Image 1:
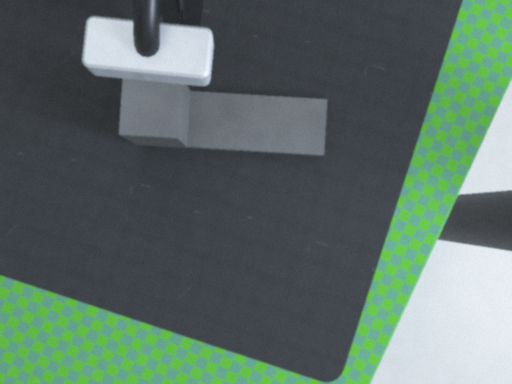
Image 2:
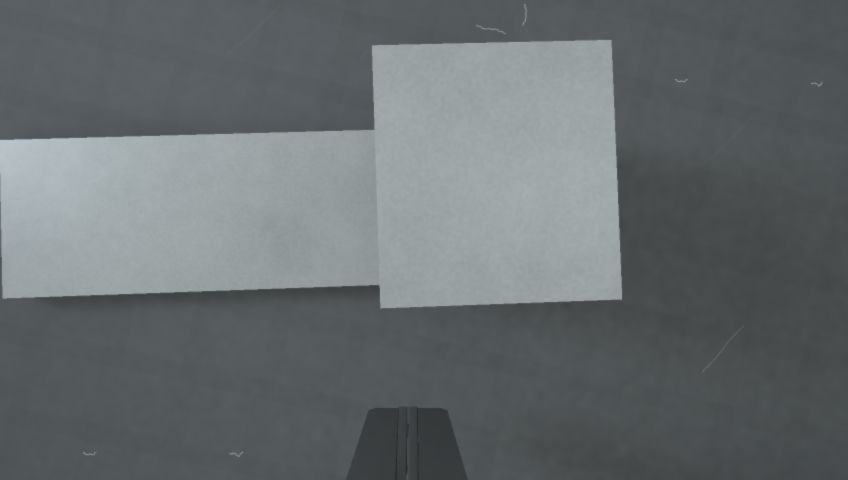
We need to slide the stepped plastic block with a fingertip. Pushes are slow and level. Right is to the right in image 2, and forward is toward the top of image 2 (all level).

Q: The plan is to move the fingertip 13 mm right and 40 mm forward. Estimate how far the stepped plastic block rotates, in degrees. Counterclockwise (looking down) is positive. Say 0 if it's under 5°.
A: 8

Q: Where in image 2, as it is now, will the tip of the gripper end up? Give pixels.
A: (461, 256)

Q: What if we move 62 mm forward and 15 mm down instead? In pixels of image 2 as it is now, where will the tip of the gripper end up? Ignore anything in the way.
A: (408, 177)
